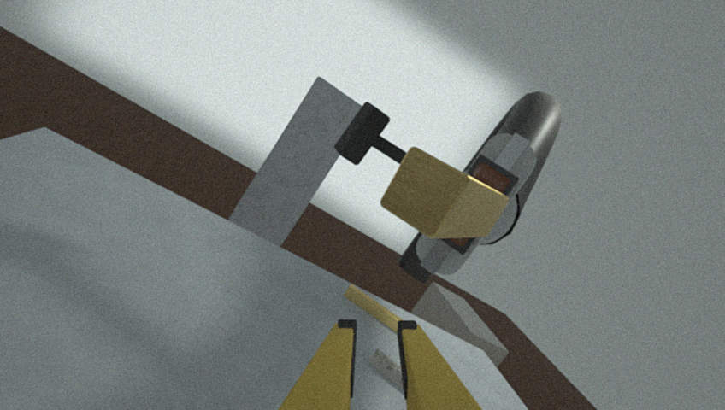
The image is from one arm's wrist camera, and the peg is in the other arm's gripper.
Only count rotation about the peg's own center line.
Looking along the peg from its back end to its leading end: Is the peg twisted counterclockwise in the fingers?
No
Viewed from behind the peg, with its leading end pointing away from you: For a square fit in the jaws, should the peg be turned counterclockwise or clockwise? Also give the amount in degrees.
4 degrees counterclockwise
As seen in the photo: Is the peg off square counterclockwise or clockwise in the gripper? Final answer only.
Counterclockwise
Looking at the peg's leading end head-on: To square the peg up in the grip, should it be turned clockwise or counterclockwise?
Clockwise
